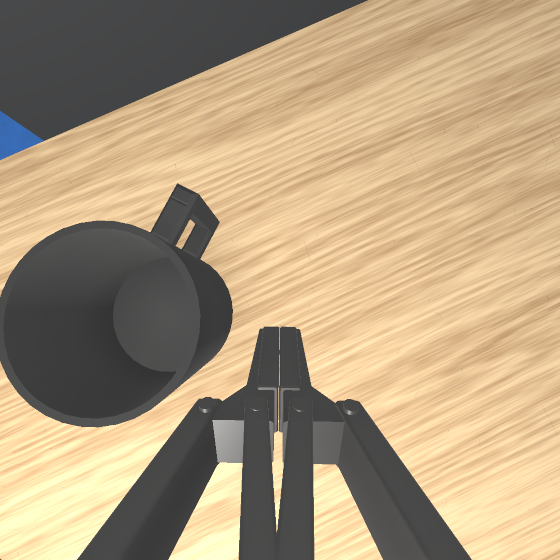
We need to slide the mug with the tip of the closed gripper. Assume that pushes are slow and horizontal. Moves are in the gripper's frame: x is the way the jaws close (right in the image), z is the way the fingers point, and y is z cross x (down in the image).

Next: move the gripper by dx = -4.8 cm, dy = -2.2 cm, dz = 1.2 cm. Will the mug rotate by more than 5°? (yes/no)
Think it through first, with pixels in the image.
The push goes from [279, 346] to [176, 289].
In the image, it goes mostly left.
The center of mass is at [154, 306]. Projected to the push's height, it's at [118, 308].
The push's line passes above the center of mass.
Pushing left, above the center of mass, turns it counterclockwise.
Answer: yes

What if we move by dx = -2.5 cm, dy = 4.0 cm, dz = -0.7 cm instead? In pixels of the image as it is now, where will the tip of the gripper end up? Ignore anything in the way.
[226, 421]

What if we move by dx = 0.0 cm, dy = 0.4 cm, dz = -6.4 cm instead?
[277, 517]

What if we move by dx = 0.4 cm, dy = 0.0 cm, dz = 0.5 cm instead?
[287, 340]

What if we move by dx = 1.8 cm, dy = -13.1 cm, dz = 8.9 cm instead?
[317, 50]
